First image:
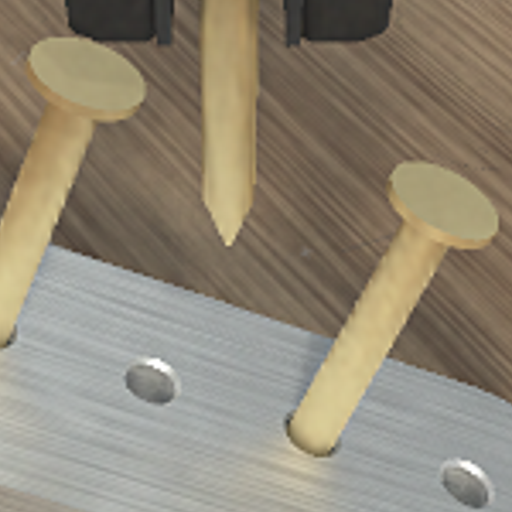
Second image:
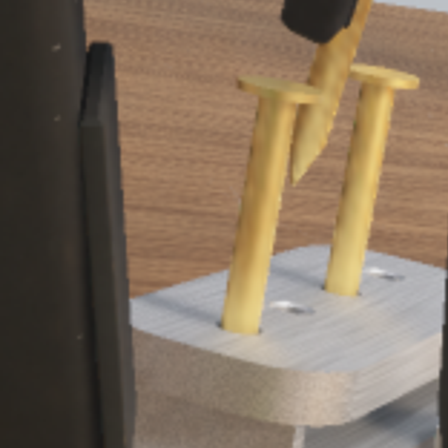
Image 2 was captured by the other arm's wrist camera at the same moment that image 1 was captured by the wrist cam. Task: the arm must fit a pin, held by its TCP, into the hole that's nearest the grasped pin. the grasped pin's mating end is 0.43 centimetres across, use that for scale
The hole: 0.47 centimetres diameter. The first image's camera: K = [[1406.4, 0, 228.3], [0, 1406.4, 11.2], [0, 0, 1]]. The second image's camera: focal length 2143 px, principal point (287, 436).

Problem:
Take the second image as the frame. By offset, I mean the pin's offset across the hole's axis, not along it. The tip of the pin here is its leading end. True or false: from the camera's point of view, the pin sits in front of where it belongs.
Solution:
False

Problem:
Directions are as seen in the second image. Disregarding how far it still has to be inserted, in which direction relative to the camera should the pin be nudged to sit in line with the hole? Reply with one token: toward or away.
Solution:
toward

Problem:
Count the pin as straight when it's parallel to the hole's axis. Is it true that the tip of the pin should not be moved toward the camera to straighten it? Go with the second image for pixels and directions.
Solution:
No

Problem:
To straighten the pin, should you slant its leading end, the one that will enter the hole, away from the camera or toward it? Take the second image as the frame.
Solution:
toward

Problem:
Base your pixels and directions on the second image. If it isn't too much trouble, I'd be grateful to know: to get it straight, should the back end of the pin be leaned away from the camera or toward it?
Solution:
Away

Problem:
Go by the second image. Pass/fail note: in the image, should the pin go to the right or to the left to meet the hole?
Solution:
To the right

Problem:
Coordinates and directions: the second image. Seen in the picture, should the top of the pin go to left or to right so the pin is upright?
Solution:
left
